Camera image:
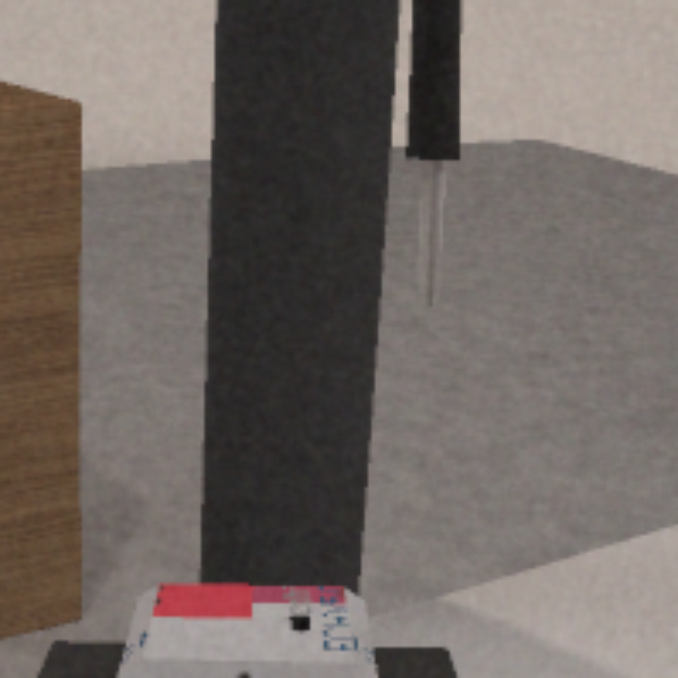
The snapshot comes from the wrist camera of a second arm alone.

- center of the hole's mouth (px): [300, 622]
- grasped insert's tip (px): [428, 304]
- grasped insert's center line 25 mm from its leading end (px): [436, 10]
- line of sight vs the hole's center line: 70°
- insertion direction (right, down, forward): [-0.01, 0.97, 0.25]
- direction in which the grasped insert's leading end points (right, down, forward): [-0.01, 0.97, 0.25]
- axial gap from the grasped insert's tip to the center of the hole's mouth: 29.0 mm
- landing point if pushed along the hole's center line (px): [414, 624]
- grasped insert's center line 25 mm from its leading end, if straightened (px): [436, 10]
